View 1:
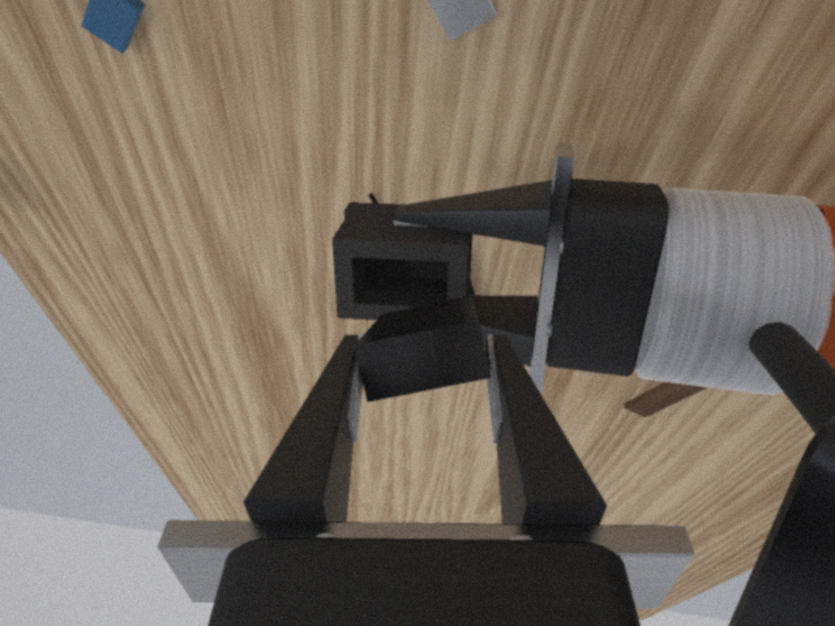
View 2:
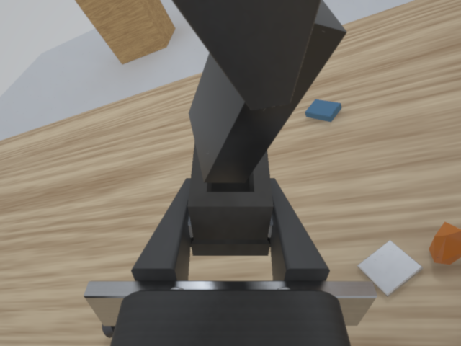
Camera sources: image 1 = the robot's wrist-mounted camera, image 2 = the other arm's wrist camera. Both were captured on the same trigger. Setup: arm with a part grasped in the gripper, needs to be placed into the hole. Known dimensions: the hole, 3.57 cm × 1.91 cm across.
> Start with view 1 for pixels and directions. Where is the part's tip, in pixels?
[430, 325]

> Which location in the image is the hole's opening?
[399, 283]

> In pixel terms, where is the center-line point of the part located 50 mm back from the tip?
[423, 356]

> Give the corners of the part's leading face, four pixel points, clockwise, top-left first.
[381, 314], [471, 295], [480, 337], [391, 355]

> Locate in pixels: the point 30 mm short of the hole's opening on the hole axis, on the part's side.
[388, 322]

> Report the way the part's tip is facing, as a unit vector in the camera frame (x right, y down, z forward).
[0.06, -0.14, 0.99]

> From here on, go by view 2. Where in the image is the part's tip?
[215, 146]

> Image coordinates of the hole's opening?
[230, 159]

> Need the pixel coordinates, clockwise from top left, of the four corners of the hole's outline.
[210, 131], [250, 131], [254, 192], [206, 192]

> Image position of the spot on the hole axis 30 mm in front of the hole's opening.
[230, 102]

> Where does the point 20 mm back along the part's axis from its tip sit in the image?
[235, 104]

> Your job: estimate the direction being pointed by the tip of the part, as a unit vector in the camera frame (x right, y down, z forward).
[-0.35, 0.59, 0.73]

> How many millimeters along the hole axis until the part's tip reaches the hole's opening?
21.1 mm

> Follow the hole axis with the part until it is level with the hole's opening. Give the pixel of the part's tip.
[217, 183]

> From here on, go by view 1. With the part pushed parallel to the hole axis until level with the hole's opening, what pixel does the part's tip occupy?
[435, 298]

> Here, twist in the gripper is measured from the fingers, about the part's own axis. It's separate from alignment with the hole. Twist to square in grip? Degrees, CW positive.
+13°

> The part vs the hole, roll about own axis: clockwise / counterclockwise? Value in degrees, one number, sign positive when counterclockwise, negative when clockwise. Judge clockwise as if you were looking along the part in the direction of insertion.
15

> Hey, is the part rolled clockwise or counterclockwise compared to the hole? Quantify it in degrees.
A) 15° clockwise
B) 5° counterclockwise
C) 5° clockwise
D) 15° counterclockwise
D

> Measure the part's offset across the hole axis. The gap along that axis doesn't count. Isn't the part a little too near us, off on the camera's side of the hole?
No

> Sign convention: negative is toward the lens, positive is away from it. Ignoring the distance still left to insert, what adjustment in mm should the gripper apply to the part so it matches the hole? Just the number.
-2.8

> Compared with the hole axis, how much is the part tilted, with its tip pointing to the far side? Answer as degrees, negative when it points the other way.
20

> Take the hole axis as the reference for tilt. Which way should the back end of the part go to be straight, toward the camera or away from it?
Away from the camera, by 20°.

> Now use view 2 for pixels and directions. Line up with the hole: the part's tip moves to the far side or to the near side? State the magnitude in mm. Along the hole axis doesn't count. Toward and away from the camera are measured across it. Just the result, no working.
far side, 13.2 mm

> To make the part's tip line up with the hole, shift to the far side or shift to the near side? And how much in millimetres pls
far side, 13.2 mm
